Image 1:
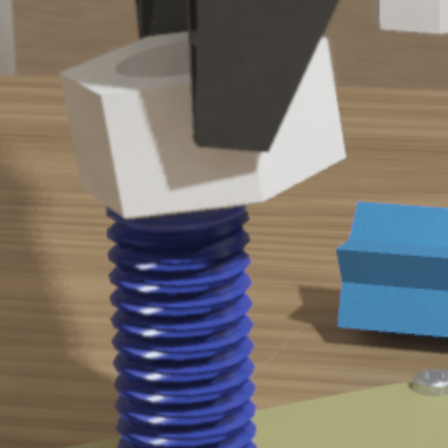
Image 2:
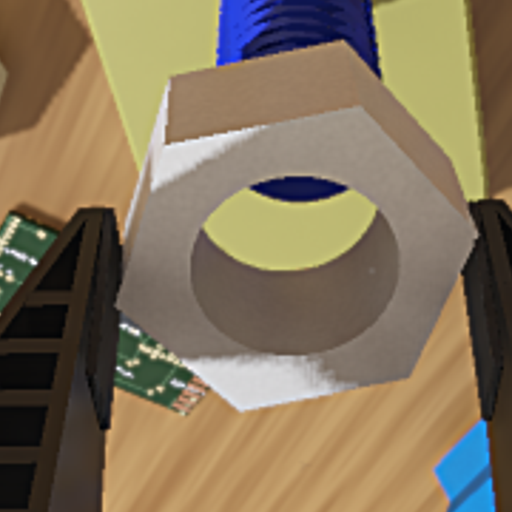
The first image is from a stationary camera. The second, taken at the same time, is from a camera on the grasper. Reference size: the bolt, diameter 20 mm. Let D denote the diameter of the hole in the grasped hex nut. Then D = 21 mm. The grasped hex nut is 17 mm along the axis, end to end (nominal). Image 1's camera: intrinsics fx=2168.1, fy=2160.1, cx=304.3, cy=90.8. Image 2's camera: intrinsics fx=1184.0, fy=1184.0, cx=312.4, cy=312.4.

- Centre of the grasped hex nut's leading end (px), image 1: (212, 175)
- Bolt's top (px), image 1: (176, 200)
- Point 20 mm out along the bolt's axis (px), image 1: (170, 59)
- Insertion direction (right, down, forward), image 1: [0.03, 0.97, 0.25]
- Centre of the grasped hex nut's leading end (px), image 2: (287, 190)
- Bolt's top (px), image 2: (300, 135)
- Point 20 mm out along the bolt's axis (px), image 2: (304, 245)
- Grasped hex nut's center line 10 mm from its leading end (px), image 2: (291, 235)
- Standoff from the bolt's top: 3.6 mm
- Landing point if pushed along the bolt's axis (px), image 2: (286, 172)
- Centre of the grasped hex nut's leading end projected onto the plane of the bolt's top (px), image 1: (213, 200)

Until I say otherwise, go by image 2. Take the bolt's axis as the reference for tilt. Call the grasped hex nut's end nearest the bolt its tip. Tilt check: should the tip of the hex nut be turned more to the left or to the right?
right

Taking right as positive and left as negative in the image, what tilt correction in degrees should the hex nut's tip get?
2.5°

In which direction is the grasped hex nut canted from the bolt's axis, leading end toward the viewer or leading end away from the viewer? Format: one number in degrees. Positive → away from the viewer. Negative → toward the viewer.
7.1

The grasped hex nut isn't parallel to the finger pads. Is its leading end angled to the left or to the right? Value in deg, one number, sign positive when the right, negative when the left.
-2.5

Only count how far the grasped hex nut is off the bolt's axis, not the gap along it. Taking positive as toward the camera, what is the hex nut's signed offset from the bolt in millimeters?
-4.8 mm
